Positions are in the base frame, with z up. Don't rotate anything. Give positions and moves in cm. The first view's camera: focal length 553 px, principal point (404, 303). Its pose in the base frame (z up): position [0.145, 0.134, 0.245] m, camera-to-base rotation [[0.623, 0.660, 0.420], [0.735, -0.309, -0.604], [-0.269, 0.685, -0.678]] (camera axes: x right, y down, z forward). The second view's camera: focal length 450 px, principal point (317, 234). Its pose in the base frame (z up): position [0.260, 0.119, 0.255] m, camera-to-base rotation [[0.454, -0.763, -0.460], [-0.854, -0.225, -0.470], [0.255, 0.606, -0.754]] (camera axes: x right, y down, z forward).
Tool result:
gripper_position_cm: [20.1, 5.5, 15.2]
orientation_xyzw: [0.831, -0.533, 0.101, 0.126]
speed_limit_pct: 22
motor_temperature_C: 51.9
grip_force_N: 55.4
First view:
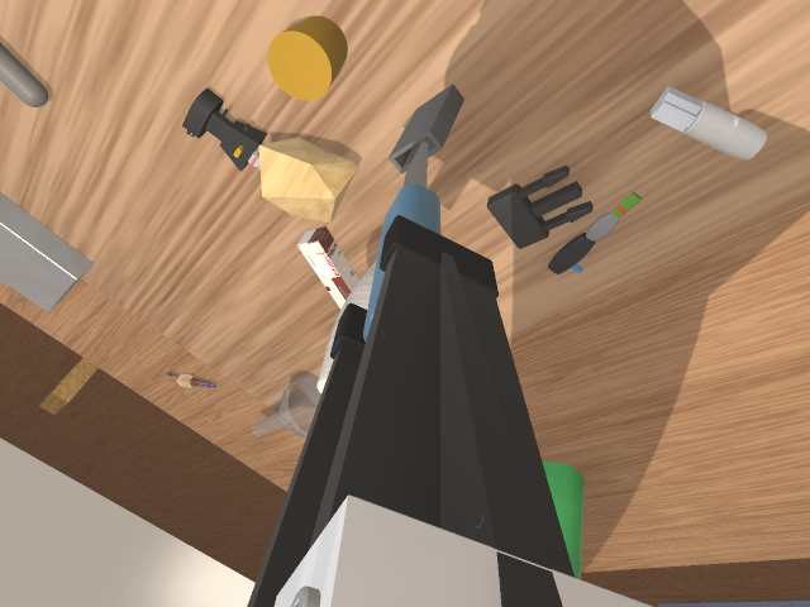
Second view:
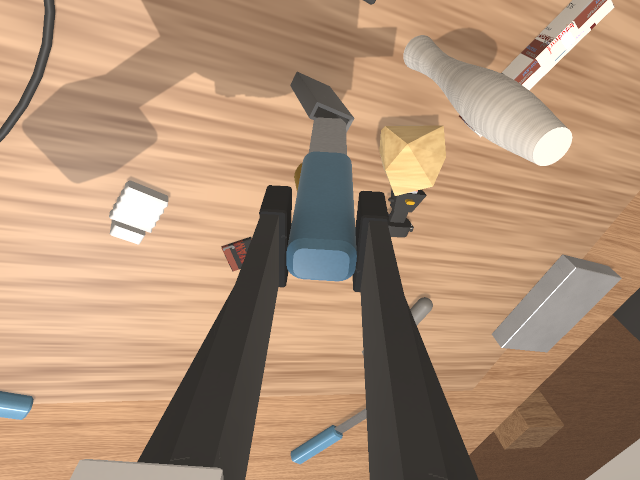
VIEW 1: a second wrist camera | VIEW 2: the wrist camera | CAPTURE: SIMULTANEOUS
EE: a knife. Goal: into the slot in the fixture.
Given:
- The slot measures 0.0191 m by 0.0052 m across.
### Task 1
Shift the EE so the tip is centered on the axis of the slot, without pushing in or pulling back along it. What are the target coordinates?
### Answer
[20.1, 5.3, 15.2]
